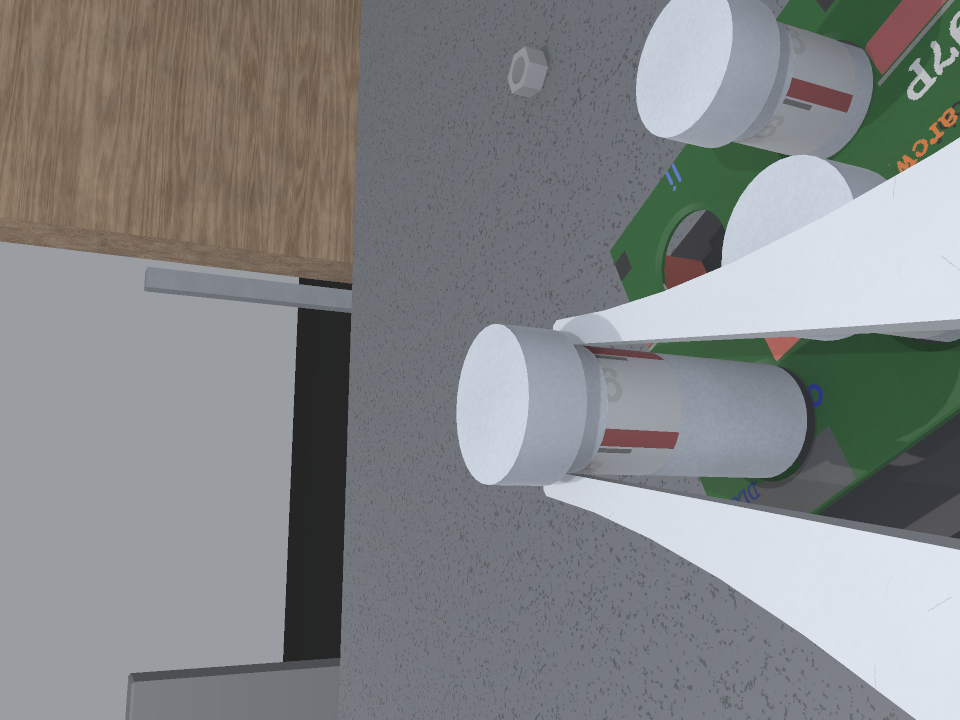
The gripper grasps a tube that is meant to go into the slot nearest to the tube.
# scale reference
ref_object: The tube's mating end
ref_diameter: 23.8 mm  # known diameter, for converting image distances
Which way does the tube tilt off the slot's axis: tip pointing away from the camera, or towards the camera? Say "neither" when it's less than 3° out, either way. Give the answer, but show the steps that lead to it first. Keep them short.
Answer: Tip at (766, 421)
50 mm back along its center line: (562, 408)
If it were straight, that would be at (562, 408)
The difference has a component of 0.0 px towards the camera
At about 2.81 px/mm, that's 0.0 / 2.81 = 0.0 mm
Its tail end leans asin(0.0 / 50) = 0° that way
=> neither
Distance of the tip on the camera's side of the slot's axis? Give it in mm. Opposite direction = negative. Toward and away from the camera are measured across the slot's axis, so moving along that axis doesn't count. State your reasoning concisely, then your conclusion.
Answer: Tip at (766, 421), slot at (766, 423)
Gap along the axis ≈ 4.2 mm
Pushed straight in, it lands at (781, 421)
Its miss has a component of 15.3 px towards the camera
Scale that way ≈ 3.45 px/mm
Offset = 15.3 / 3.45 = 4.4 mm
=> 4.4
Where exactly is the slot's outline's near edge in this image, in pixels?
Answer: (811, 425)
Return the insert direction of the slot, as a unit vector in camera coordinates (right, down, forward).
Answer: [0.90, 0.08, 0.43]
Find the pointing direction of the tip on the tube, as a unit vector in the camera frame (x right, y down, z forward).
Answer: [0.90, 0.08, 0.43]
